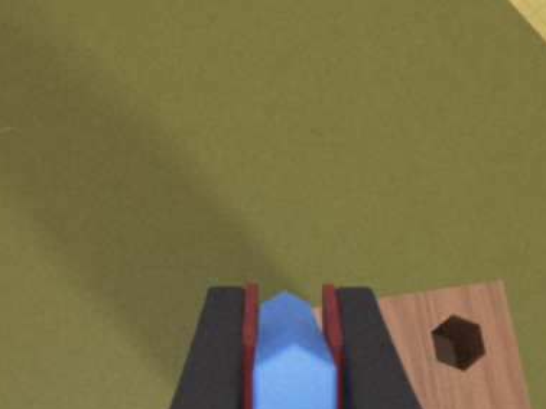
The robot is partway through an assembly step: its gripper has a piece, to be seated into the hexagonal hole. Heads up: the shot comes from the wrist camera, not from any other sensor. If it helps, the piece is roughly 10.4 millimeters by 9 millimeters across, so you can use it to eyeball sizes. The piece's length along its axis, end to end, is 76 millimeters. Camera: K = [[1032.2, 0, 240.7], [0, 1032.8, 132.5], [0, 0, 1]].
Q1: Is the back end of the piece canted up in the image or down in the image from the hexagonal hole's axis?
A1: down
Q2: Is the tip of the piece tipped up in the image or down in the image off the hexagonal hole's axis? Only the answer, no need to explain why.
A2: up
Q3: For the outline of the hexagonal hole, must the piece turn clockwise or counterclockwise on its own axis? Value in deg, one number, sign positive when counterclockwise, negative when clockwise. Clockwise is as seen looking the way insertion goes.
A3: 9
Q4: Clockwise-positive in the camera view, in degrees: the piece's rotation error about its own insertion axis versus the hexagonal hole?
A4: 9°
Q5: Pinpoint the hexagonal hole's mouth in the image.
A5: (458, 342)
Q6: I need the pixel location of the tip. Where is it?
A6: (285, 319)
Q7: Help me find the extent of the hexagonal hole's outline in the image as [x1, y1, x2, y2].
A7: [432, 315, 484, 369]
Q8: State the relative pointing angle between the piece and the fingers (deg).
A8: 18
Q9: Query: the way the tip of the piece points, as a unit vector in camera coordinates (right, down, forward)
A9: [0.03, 0.07, 1.00]
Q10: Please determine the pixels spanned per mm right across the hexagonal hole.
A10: 4.7
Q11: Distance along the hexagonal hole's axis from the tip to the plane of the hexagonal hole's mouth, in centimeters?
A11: Unclear from nearly end-on: about 2.50 to 4.90 cm. A look from the side would settle it.
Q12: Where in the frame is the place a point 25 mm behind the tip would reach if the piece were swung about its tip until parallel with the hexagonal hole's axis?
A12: (289, 299)
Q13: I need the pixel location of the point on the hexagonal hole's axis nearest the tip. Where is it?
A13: (493, 322)
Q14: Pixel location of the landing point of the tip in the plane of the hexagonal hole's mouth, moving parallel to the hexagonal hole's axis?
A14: (281, 339)
